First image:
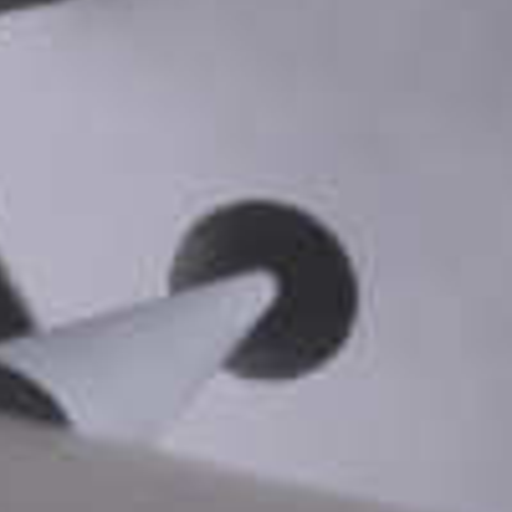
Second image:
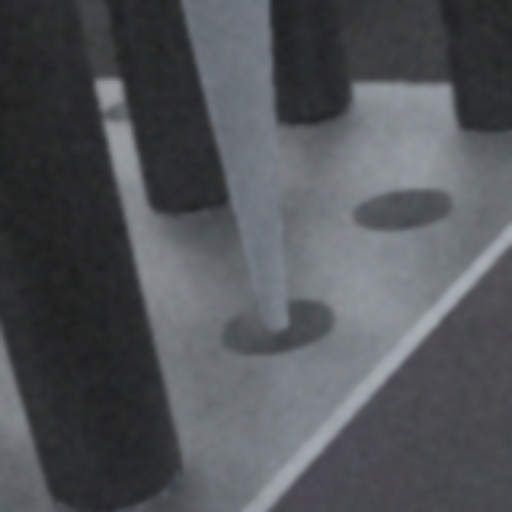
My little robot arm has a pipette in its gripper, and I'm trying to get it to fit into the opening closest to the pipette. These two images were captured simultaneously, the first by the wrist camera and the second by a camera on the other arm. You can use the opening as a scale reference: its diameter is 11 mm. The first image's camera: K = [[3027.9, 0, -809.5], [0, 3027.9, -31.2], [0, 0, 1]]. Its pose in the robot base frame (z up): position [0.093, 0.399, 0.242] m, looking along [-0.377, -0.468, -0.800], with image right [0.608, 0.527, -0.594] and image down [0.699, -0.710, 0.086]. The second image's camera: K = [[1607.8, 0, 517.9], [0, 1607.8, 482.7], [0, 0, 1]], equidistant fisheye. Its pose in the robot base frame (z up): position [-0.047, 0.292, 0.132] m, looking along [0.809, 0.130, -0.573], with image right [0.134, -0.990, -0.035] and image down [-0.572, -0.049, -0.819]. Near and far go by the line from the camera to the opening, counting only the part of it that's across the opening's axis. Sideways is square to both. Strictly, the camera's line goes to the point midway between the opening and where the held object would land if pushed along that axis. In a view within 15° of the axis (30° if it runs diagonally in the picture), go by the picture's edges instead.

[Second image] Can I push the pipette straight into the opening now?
Yes. It's lined up and straight, so slide it straight in.
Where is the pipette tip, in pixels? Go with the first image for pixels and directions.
(259, 288)
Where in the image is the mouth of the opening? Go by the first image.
(262, 291)
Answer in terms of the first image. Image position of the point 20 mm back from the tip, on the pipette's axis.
(165, 348)
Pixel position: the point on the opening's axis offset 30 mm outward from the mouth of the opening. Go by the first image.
(119, 370)
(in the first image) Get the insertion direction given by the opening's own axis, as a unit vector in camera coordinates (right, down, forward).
[0.54, -0.05, 0.84]
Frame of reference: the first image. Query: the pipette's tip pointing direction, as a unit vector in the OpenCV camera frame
[0.55, -0.08, 0.83]
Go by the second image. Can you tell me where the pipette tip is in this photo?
(276, 325)
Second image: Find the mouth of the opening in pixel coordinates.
(278, 326)
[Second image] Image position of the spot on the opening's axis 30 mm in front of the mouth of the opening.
(219, 17)
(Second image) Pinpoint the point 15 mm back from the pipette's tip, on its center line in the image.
(252, 175)
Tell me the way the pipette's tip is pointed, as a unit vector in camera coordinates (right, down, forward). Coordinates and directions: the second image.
[0.08, 0.84, 0.54]
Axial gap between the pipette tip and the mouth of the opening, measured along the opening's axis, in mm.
0.2 mm
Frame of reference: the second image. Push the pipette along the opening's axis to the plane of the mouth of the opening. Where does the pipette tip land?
(276, 327)
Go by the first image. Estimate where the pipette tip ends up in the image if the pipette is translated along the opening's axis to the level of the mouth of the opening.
(260, 287)
